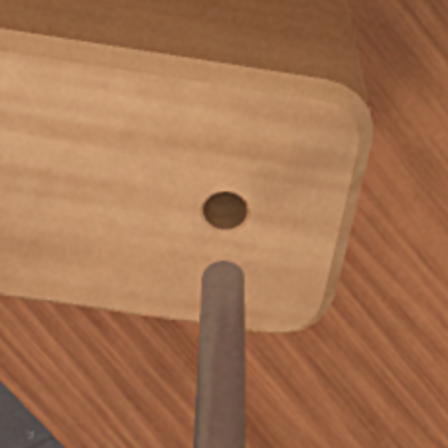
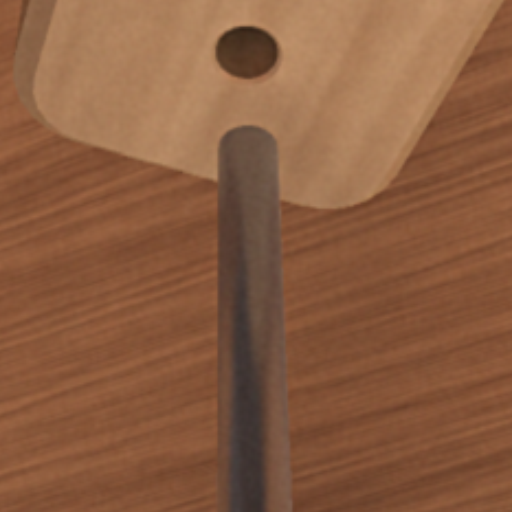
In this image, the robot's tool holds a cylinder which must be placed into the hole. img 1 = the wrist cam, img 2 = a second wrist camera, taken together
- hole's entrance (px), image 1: (225, 212)
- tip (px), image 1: (223, 277)
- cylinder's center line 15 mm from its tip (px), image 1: (221, 383)
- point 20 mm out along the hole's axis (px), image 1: (222, 335)
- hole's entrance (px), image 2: (246, 55)
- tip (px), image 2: (248, 147)
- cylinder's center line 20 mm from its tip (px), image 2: (251, 345)
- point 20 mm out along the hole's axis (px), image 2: (251, 228)
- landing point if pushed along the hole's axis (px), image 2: (245, 54)
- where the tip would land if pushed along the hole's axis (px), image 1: (224, 213)
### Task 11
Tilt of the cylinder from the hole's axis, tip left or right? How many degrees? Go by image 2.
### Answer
0 degrees
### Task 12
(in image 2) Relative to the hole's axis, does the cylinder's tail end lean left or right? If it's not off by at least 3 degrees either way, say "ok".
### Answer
ok
